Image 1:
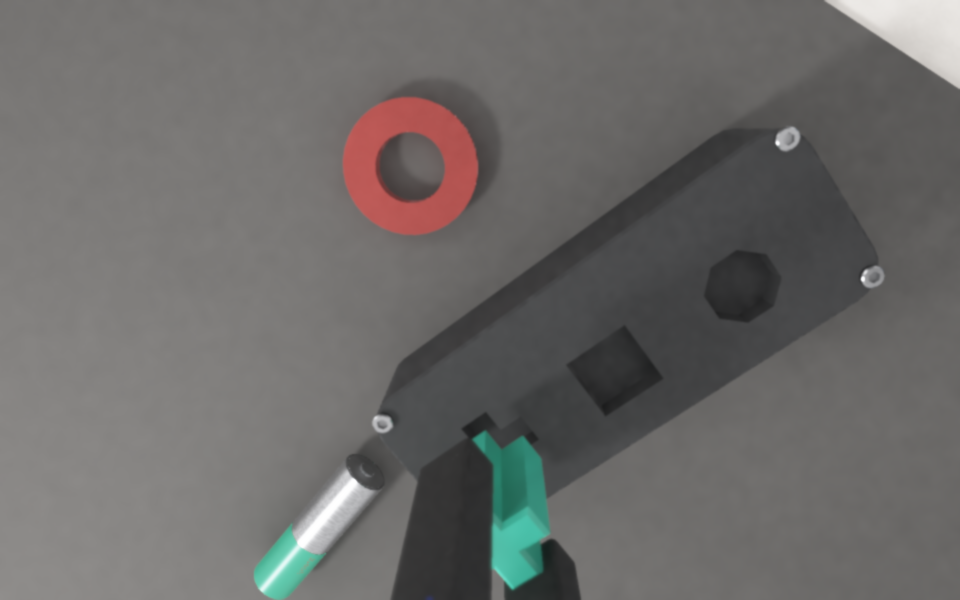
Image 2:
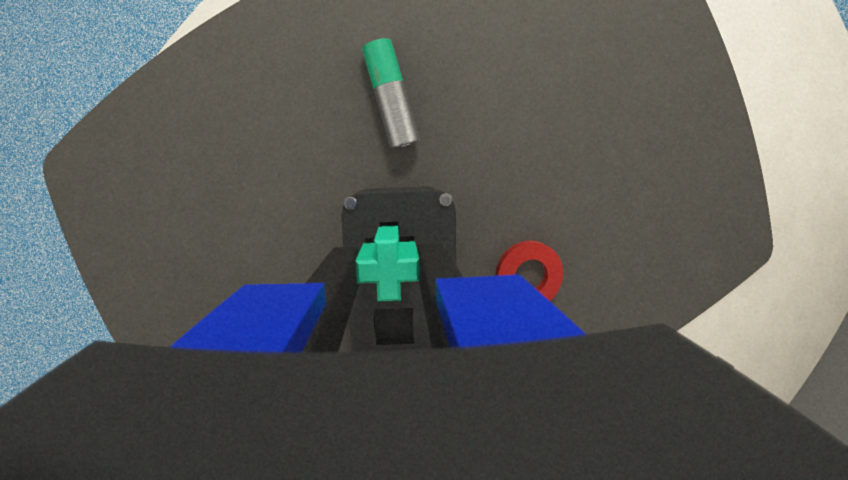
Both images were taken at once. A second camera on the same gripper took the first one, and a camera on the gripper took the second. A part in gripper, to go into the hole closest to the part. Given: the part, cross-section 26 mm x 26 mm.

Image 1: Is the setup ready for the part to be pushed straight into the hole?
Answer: Yes. It's lined up and straight, so push it straight in.
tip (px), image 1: [498, 467]
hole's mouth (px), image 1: [497, 449]
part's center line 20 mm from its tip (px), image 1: [498, 503]
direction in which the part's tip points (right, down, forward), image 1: [0.03, -0.27, 0.96]
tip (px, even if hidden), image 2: [389, 251]
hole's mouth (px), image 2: [389, 246]
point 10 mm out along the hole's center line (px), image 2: [389, 250]
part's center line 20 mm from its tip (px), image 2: [388, 260]
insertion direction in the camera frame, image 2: [-0.07, -0.18, 0.98]
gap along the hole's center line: 11 mm
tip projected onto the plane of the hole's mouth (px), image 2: [389, 247]
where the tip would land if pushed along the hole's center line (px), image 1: [498, 449]
